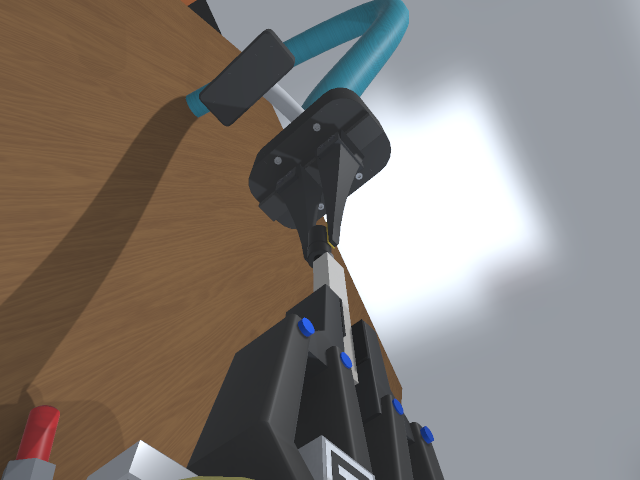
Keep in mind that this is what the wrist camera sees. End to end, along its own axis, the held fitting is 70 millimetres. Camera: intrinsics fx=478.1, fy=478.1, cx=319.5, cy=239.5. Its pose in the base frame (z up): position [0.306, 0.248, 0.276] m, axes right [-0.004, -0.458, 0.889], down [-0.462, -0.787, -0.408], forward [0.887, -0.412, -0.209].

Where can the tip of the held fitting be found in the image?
[327, 257]
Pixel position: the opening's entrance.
[319, 260]
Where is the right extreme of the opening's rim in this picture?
[326, 260]
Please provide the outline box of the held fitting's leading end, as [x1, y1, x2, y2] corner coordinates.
[321, 252, 333, 262]
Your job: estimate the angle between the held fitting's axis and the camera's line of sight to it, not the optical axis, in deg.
31
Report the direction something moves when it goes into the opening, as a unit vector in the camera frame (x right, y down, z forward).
[-0.01, -0.46, 0.89]
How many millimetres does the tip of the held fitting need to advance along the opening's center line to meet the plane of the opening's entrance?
6 mm
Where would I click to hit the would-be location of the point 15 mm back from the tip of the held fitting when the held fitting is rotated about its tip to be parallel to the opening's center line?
[328, 276]
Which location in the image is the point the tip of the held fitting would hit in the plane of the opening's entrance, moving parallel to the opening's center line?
[327, 250]
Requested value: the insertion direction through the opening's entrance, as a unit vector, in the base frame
[1.00, 0.00, -0.01]
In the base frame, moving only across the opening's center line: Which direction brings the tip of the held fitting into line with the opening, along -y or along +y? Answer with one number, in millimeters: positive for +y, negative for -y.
-3
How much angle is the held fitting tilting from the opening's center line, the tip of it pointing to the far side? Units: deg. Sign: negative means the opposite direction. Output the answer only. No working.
-2
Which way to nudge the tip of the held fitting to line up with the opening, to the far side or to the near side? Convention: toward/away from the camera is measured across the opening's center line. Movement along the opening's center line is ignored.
Far side
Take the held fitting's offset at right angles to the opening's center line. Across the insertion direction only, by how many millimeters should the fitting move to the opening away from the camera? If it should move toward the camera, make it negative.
+5 mm
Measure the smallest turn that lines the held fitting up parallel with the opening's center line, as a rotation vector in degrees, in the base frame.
[0, 0, -2]
